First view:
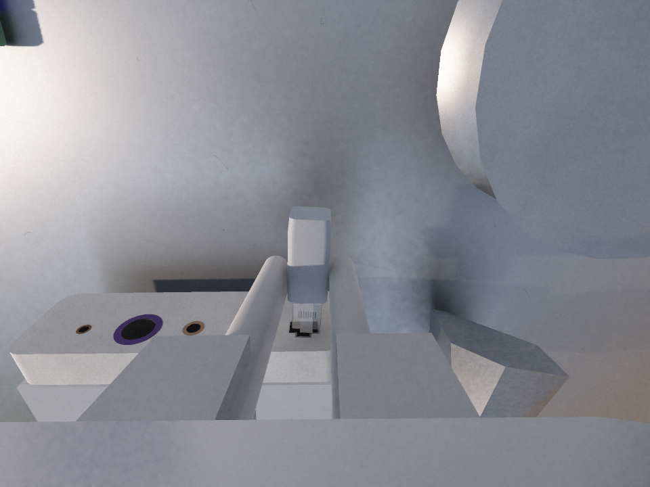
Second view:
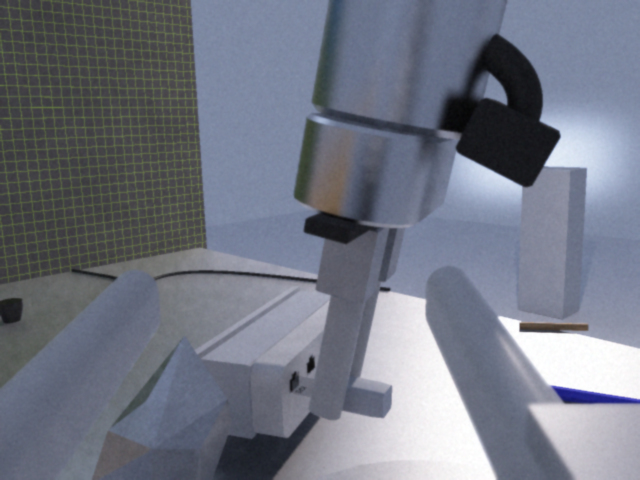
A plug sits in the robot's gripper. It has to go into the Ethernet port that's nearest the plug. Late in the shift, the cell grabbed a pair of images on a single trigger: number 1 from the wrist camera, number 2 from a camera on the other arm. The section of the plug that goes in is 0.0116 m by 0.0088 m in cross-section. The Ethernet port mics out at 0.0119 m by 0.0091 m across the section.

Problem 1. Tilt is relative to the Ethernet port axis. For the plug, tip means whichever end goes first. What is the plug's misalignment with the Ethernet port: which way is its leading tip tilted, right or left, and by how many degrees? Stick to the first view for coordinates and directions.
Left, 4 degrees
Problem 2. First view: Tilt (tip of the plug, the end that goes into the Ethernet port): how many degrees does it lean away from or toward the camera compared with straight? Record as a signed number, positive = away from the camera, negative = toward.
-2°
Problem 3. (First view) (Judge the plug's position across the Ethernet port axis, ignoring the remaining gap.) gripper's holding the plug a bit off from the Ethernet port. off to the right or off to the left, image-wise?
to the right
